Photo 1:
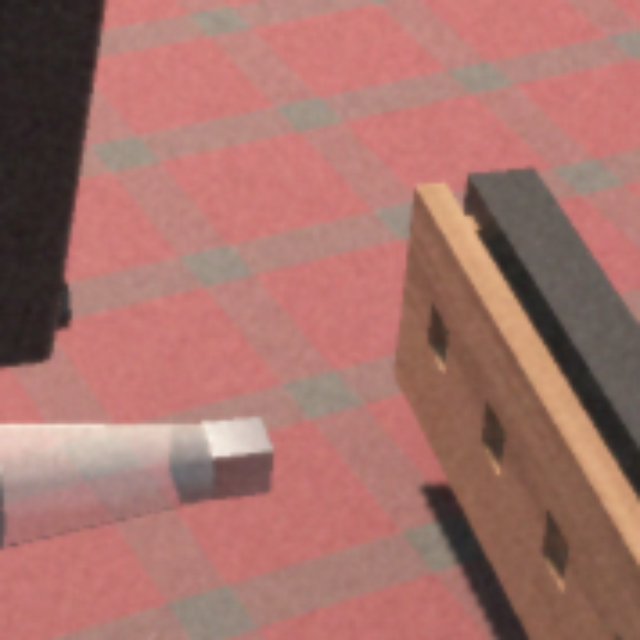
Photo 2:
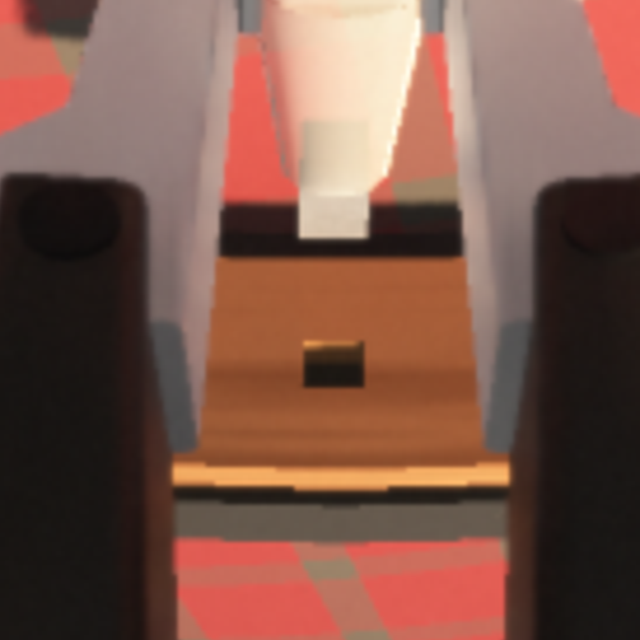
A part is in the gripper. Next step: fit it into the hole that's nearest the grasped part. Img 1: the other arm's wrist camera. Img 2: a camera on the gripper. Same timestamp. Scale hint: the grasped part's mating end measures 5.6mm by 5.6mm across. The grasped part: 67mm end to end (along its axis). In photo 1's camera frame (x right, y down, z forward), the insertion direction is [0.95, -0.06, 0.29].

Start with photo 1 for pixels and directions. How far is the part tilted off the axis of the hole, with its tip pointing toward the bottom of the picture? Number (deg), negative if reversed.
1

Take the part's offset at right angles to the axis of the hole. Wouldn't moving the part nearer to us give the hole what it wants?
No

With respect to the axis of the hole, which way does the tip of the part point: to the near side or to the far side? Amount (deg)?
1 degree to the near side

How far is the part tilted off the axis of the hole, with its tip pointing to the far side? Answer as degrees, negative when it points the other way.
-1
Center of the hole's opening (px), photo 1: (493, 437)
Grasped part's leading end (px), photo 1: (265, 455)
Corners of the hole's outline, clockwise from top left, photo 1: (486, 398), (505, 432), (499, 476), (480, 442)
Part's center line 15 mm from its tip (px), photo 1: (123, 471)
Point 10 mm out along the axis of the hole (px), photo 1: (404, 449)
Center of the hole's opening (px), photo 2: (333, 364)
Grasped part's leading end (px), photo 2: (333, 215)
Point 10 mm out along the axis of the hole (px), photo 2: (333, 306)
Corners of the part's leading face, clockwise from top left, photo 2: (301, 192), (365, 193), (366, 239), (299, 238)
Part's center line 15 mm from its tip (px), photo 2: (336, 95)
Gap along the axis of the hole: 25.4 mm
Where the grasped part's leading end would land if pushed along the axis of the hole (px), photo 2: (334, 376)
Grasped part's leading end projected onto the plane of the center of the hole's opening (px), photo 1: (494, 425)
